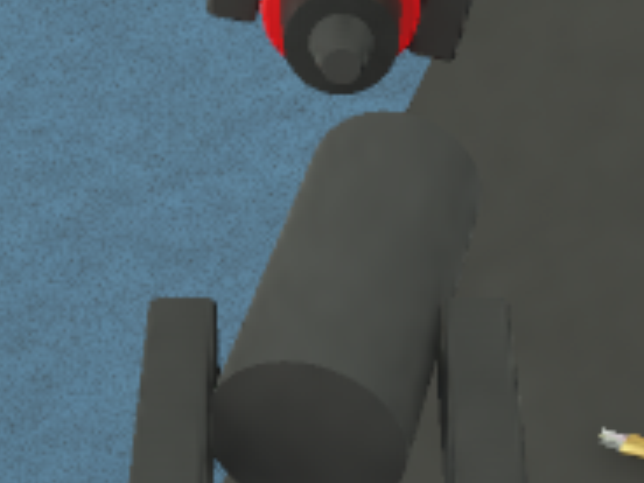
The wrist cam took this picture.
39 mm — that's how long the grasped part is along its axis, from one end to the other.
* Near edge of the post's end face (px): (340, 48)
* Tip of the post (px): (341, 66)
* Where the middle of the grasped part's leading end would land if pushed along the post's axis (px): (389, 86)
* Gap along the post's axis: 22.5 mm
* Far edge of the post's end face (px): (342, 84)
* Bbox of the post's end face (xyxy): [322, 48, 361, 84]
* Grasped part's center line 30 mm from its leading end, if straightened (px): (407, 346)
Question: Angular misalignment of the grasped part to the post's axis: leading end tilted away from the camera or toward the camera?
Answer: Toward
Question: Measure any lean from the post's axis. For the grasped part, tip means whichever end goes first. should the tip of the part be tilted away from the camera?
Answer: yes
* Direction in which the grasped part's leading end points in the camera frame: [0.22, -0.56, 0.80]
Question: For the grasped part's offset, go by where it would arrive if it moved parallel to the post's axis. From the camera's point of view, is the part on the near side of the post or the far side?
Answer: The far side.
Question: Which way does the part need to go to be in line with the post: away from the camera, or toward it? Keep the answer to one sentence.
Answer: It needs to go toward the camera.
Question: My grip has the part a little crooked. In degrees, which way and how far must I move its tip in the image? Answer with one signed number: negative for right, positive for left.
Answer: 14°
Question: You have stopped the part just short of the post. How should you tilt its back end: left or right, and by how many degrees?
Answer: Right, 14°
